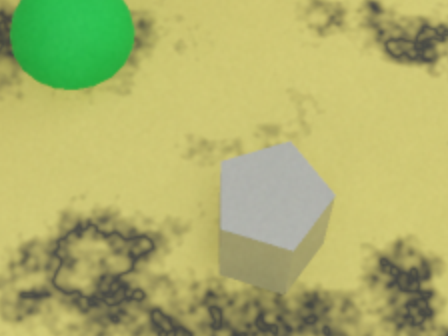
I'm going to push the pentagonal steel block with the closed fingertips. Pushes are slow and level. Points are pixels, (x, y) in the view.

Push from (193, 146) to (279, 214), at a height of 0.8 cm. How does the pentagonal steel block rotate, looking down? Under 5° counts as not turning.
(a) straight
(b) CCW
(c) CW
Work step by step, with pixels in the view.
In the view, it goes mostly right.
The center of mass is at (268, 220). Projected to the push's height, it's at (266, 235).
The push's line passes above the center of mass.
Pushing right, above the center of mass, turns it clockwise.
Answer: c
